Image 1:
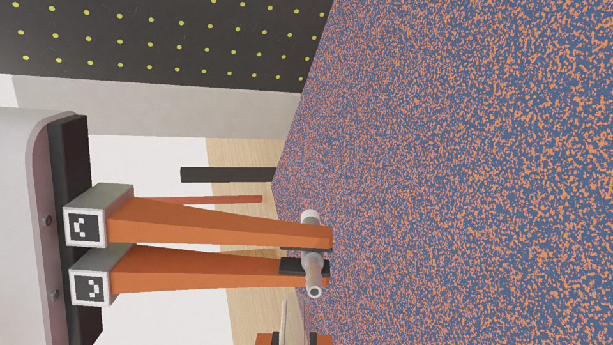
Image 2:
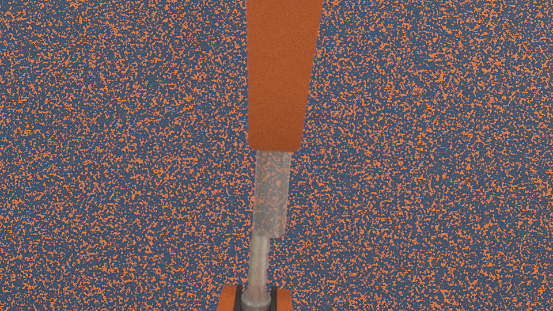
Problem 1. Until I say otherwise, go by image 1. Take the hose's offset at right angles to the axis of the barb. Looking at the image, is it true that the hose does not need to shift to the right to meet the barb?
No
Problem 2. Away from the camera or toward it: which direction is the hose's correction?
Toward the camera.
